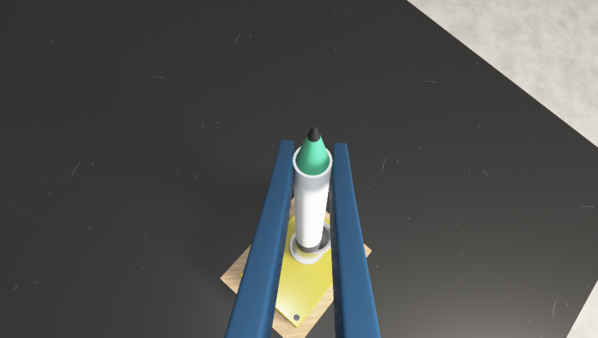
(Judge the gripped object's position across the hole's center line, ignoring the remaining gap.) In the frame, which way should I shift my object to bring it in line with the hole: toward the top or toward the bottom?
top

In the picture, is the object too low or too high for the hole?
It's too low in the picture.

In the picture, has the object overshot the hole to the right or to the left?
It has overshot to the left.

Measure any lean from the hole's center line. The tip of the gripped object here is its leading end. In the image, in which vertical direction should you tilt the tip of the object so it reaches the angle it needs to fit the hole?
Up

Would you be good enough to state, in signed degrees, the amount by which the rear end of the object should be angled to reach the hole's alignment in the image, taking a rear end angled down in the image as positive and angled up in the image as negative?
+9°

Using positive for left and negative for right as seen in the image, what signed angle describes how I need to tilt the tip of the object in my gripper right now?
7°

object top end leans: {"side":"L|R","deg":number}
{"side":"L","deg":7}

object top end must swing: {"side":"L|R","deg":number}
{"side":"R","deg":7}
